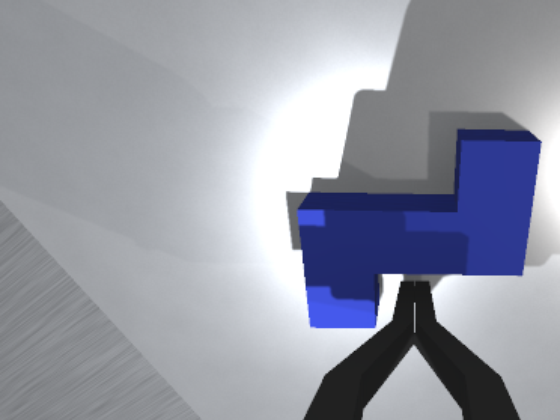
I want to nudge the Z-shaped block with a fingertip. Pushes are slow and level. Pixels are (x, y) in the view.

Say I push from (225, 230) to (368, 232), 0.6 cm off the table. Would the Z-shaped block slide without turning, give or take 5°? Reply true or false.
true

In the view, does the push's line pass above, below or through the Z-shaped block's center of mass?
Through it

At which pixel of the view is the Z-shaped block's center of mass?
(414, 233)
